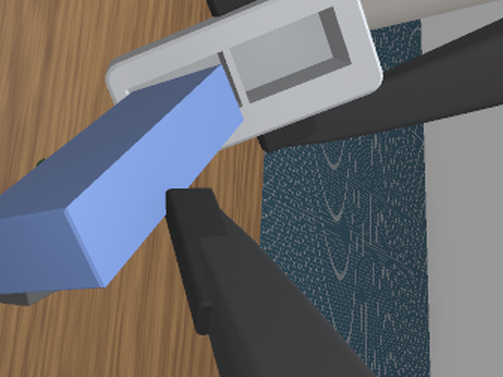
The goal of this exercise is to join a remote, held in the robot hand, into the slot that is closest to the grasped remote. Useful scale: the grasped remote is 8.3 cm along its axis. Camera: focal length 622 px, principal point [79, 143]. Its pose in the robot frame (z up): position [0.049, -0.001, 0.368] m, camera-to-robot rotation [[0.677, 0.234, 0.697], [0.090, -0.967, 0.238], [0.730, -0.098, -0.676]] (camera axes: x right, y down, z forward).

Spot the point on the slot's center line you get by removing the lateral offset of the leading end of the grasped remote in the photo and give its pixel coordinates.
[186, 105]
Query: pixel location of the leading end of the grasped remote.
[186, 104]
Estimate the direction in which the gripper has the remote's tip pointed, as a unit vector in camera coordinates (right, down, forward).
[0.52, -0.42, 0.74]
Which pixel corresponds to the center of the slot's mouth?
[183, 98]
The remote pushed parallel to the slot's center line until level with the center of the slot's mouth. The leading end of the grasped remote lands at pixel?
[183, 98]
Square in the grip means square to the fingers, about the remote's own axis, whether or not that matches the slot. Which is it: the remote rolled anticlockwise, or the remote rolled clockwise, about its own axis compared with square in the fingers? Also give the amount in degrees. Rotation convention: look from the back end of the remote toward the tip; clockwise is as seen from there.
Anticlockwise, 28°
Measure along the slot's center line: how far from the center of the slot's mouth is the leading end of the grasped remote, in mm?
Can't tell exactly from nearly end-on: probably 2 to 23 mm. A look from the side would settle it.
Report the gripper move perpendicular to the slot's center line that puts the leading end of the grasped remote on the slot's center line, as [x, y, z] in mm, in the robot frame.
[0.1, -0.1, 0.0]
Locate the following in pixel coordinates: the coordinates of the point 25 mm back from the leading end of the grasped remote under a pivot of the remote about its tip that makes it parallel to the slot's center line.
[195, 122]
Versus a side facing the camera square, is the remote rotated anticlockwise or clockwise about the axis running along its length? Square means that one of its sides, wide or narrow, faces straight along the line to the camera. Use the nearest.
Clockwise
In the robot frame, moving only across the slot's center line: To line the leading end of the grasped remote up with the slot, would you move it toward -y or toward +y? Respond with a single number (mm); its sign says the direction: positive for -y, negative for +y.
0.1
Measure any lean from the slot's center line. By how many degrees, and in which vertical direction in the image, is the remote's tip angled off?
13° up
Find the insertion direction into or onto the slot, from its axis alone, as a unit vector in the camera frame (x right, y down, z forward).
[0.07, -0.25, 0.97]
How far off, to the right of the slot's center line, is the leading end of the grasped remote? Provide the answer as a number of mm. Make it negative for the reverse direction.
-0.1
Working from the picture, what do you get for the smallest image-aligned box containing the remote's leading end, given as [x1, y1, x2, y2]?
[135, 65, 242, 138]
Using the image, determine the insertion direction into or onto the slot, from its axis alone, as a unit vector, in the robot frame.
[0.66, 0.48, -0.58]
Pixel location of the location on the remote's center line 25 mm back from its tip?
[150, 138]
